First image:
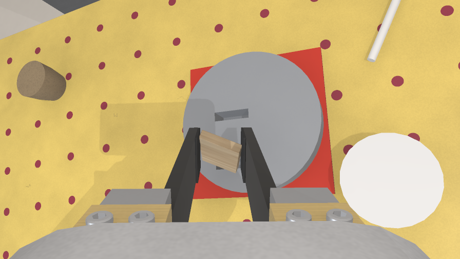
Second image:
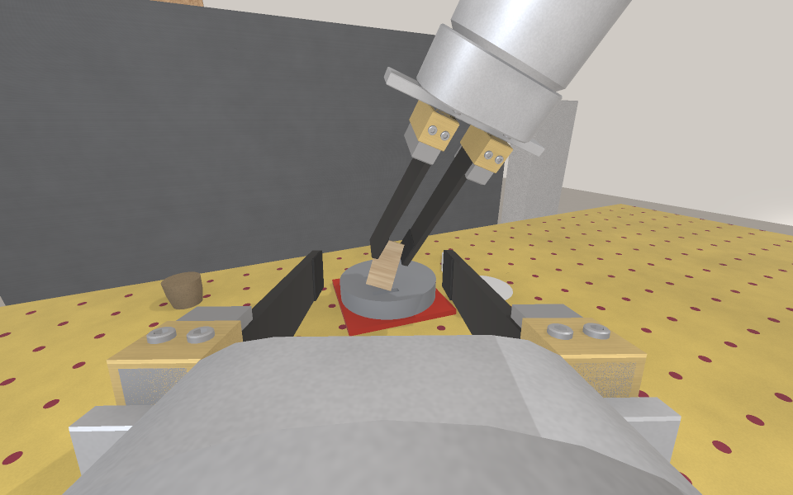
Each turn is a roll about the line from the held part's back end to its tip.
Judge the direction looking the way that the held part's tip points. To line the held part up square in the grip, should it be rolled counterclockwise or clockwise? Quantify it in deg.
Counterclockwise, 22°
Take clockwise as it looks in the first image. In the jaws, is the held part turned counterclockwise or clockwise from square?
Clockwise
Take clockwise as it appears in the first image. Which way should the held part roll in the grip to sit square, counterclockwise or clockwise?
Counterclockwise
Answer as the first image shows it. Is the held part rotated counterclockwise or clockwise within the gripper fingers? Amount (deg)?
Clockwise, 22°
